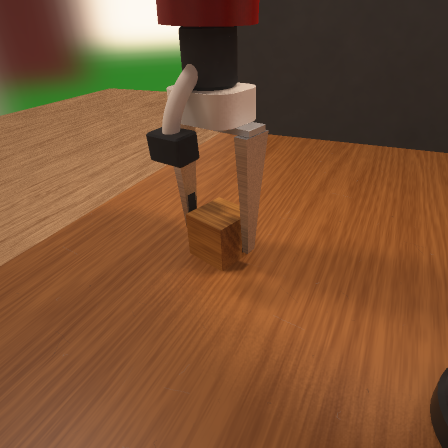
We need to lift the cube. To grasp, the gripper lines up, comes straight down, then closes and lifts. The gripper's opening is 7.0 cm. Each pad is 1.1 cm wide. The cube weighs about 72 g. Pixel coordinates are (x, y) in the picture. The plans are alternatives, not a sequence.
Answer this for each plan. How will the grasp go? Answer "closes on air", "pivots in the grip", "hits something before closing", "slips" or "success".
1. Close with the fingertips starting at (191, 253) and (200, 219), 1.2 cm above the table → slips
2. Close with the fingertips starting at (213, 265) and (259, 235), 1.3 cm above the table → success
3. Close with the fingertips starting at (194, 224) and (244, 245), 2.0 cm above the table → success
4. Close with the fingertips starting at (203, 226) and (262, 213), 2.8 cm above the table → hits something before closing
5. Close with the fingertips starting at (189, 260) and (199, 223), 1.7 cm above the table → slips
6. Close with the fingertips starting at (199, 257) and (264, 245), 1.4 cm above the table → slips
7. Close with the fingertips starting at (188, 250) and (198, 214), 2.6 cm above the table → slips
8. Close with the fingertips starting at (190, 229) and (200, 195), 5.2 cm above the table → closes on air
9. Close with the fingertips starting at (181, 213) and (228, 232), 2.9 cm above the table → hits something before closing
